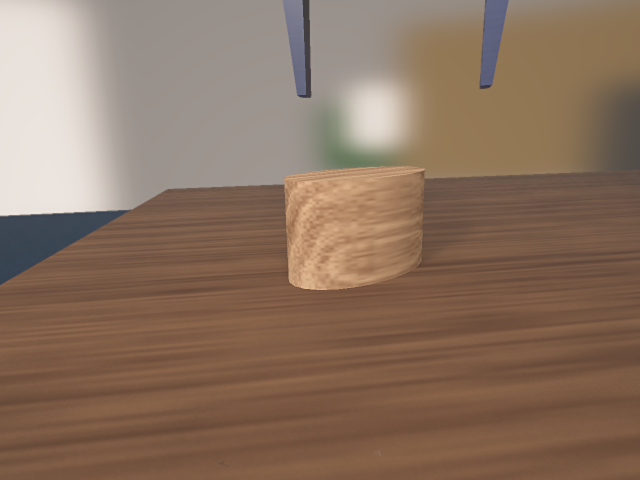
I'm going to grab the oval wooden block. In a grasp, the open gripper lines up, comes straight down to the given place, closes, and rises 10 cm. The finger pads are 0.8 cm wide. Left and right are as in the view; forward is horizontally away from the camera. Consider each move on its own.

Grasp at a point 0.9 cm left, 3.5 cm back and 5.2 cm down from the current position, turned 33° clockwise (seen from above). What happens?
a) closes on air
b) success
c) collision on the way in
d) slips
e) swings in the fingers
b

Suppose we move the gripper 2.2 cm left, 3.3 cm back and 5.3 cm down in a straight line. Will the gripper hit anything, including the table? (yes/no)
no

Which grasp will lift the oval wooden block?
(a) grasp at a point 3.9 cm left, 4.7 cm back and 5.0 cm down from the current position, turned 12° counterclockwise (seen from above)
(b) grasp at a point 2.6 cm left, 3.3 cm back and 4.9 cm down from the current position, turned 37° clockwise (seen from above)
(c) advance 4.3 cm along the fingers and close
(b)

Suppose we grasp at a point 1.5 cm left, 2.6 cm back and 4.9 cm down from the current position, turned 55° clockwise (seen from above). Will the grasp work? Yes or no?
Yes

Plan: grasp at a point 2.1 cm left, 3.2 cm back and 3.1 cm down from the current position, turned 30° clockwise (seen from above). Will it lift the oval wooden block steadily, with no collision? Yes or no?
No

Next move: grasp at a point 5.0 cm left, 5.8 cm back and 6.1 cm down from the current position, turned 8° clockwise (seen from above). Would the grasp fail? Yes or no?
Yes
